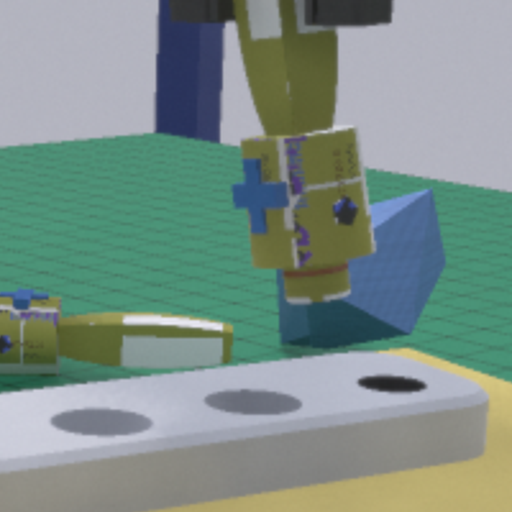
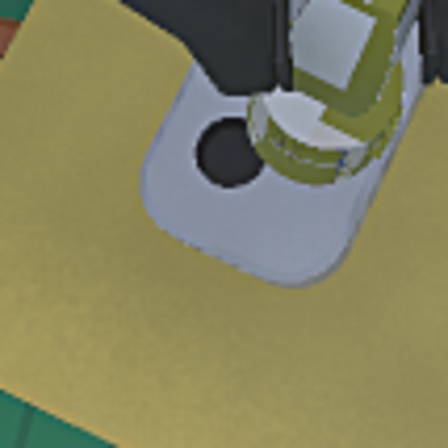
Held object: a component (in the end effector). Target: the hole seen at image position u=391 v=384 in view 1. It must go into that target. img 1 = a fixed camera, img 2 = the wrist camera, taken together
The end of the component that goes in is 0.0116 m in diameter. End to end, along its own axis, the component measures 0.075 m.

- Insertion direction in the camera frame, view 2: [0.03, 0.30, 0.95]
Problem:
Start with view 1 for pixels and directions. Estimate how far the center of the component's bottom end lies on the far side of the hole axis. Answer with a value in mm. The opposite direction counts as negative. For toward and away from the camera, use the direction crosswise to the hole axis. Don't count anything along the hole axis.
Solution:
5.9
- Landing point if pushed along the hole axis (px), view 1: (314, 371)
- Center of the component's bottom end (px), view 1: (318, 297)
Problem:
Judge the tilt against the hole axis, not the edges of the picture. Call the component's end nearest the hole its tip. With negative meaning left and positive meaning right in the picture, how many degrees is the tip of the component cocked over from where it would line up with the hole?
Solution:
10°
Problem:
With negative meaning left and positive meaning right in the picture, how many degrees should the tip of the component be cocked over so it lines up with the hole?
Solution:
-10°
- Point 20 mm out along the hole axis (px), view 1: (399, 272)
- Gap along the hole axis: 13.6 mm
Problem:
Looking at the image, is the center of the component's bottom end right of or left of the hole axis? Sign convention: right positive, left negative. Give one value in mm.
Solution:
-13.8
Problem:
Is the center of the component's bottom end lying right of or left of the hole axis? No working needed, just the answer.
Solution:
Left
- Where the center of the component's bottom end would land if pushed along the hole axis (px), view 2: (319, 144)
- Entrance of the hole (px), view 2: (231, 151)
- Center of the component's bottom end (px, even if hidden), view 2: (312, 127)
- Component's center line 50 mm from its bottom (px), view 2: (349, 35)
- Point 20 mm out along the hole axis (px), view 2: (214, 126)
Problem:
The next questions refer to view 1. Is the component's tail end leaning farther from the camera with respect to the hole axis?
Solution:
Yes
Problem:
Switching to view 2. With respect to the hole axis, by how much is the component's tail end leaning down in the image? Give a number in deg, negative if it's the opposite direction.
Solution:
-1
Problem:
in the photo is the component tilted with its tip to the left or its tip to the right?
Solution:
left
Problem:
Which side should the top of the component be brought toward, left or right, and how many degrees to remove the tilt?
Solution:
Left, 10°
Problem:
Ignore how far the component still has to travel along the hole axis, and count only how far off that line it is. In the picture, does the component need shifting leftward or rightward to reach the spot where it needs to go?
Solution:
It needs shifting leftward.
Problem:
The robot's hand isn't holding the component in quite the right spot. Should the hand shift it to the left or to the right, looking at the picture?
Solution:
It should shift it to the left.
